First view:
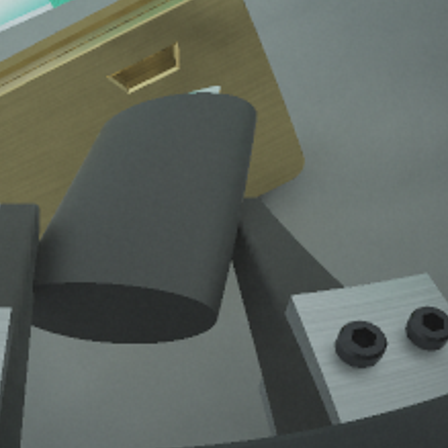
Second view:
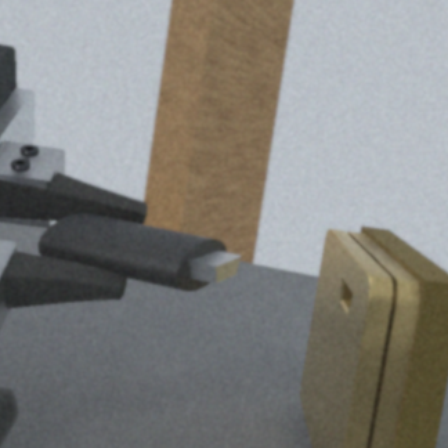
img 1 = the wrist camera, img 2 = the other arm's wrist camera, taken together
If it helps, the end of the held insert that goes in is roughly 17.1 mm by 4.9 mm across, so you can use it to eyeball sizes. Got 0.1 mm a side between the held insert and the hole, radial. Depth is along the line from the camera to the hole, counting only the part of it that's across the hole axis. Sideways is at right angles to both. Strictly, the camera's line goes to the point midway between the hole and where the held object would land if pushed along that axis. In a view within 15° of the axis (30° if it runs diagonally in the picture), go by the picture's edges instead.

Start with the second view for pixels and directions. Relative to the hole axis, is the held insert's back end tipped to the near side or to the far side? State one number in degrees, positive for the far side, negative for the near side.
23
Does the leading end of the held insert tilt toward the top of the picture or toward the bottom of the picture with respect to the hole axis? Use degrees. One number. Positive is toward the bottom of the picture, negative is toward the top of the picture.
5
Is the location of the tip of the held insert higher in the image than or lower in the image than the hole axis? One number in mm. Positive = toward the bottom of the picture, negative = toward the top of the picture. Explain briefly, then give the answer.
Leading end at (227, 269), hole at (345, 296)
Gap along the axis ≈ 32.9 mm
Pushed straight in, it lands at (350, 285)
Its miss has a component of 11.9 px toward the top of the picture
Scale that way ≈ 3.68 px/mm
Offset = 11.9 / 3.68 = 3.2 mm
So: -3.2
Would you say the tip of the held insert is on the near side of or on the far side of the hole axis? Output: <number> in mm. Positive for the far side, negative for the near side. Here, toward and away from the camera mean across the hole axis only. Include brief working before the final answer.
The second view: leading end at (227, 269), hole at (345, 296)
The first view: leading end at (181, 105), hole at (147, 70)
Let g be the gap along the axis, d the offset away from the second view's camera, and s the offset downward in the second view
s ≈ -3.2 mm
In the second view it looks 31.2 mm out along the axis: 0.98 g + 0.19 d = 31.2
In the first view it looks 4.0 mm across the axis (right is positive): -0.93 d + 0.38 s = 4.0
Solving: g = 32.9 mm, d = -5.6 mm
So: -5.6
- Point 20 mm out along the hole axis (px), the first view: (158, 106)
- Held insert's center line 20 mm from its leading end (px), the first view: (154, 180)
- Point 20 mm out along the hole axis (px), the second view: (273, 287)
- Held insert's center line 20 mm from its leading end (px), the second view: (158, 255)
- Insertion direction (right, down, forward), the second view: [0.97, 0.14, 0.22]
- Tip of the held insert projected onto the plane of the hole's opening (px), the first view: (157, 46)
